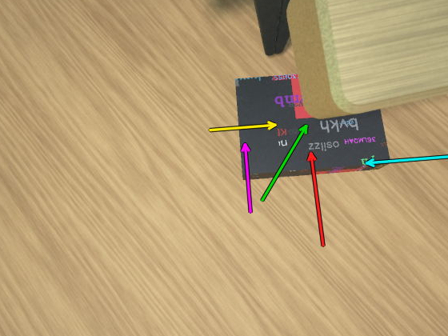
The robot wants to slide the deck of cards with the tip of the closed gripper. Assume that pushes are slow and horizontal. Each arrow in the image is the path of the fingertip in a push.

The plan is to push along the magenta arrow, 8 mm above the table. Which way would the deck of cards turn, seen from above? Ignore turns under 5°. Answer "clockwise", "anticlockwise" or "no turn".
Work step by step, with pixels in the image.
The push goes from [250, 211] to [245, 144].
In the image, it goes mostly up.
The center of mass is at [307, 124].
The push's line passes left of the center of mass.
Pushing up, left of the center of mass, turns it clockwise.
Answer: clockwise
